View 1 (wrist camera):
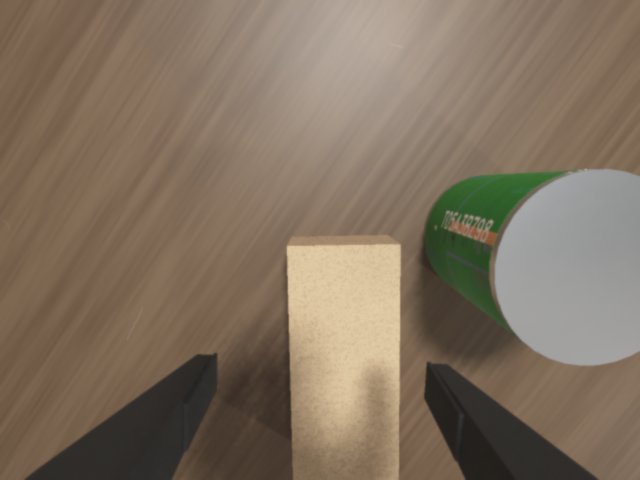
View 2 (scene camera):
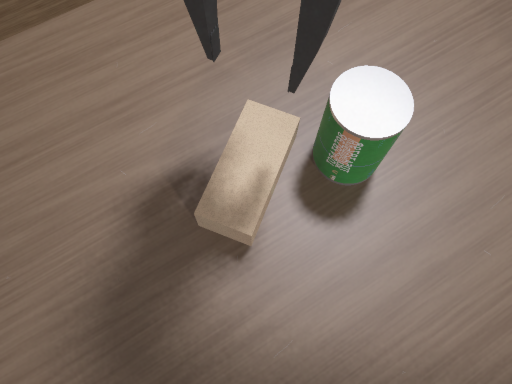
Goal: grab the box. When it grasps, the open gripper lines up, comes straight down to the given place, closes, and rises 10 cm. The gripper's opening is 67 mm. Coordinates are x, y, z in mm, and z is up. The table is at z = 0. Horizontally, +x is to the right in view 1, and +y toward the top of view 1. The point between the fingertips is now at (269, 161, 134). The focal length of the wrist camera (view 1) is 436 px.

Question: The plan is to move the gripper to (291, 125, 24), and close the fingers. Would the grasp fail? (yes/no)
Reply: yes

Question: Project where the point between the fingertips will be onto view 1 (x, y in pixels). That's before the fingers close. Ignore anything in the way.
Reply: (358, 352)

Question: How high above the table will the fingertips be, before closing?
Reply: 24 mm
